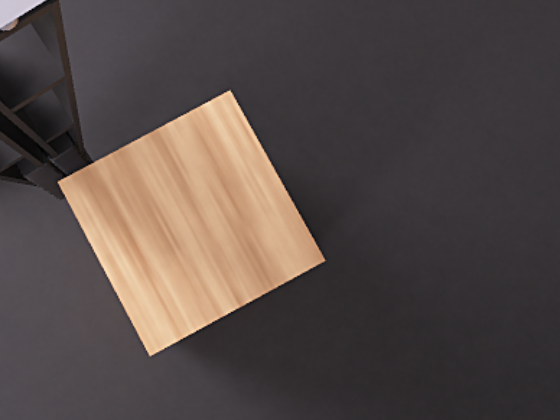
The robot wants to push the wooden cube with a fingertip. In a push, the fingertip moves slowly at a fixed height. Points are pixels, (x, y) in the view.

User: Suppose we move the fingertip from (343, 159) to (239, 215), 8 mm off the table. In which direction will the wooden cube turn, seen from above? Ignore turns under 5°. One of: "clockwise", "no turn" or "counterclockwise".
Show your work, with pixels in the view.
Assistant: In the view, it goes mostly left.
The center of mass is at (194, 233). Projected to the push's height, it's at (196, 240).
The push's line passes through the center of mass.
Pushing left, through the center of mass, slides it with almost no turn.
Answer: no turn
